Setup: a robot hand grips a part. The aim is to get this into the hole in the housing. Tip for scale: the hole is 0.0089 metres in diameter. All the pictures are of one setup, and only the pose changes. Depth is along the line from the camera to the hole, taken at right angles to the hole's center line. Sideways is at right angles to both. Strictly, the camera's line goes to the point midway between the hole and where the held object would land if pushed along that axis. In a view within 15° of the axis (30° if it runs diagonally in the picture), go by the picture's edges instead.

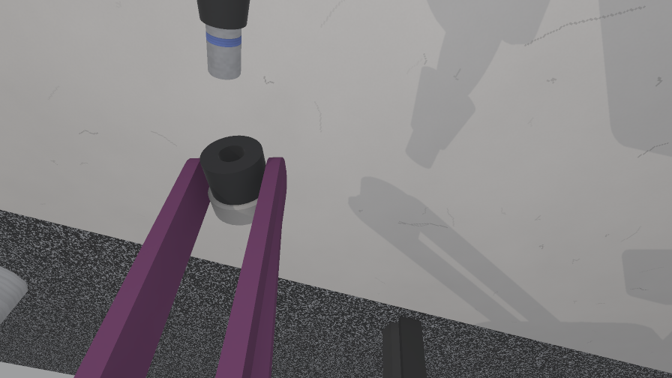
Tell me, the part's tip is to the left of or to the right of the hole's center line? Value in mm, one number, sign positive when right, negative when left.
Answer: 4.3

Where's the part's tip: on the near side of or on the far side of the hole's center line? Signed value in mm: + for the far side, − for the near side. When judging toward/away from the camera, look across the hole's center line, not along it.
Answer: -5.1
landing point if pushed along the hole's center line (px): (247, 159)

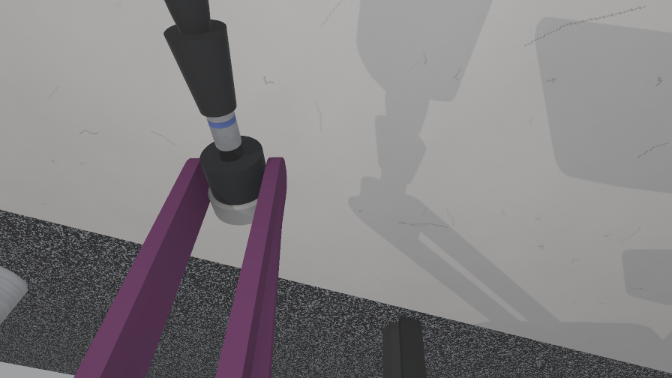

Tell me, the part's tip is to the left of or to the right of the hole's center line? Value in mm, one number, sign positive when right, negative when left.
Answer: 0.1

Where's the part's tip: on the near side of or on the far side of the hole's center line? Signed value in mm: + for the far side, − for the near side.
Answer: 0.1
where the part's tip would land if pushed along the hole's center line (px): (231, 153)
